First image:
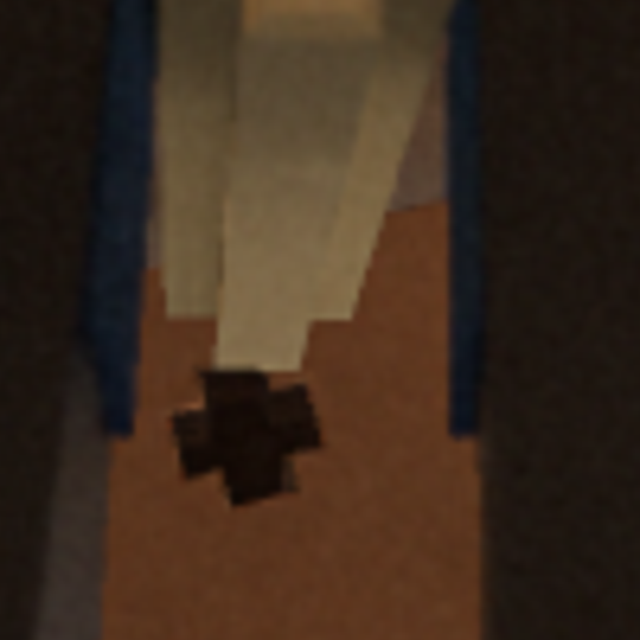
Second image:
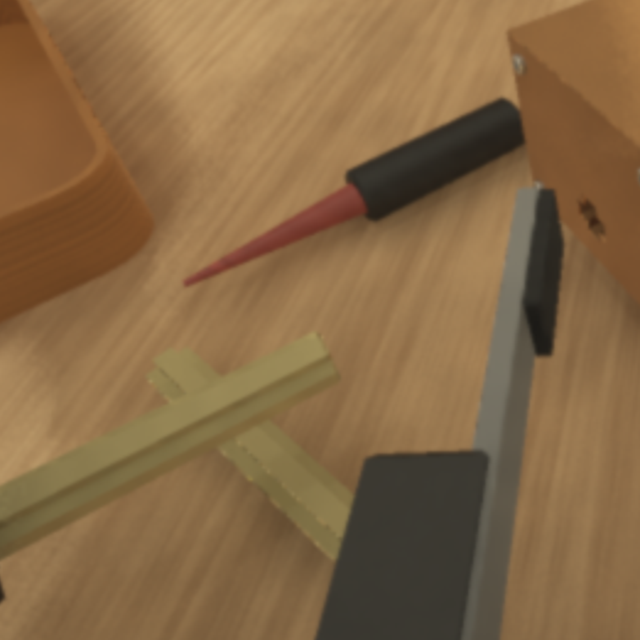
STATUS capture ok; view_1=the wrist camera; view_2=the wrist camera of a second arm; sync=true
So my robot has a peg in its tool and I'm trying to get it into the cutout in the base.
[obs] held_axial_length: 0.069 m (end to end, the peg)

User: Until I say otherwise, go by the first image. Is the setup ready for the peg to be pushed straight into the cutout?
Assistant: No. Roll the peg 14° anticlockwise, as seen from its back end. Then push it straight in.
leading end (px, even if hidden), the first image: (258, 280)
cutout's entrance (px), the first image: (246, 429)
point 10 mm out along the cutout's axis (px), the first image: (247, 409)
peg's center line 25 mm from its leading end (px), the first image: (272, 179)
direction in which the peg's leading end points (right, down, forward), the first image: [-0.07, 0.27, 0.96]
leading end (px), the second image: (330, 355)
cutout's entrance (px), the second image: (591, 219)
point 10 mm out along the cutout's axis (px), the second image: (551, 240)
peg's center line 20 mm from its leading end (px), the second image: (213, 414)
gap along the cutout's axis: 57 mm
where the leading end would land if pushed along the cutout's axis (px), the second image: (591, 219)
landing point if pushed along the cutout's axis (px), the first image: (246, 429)
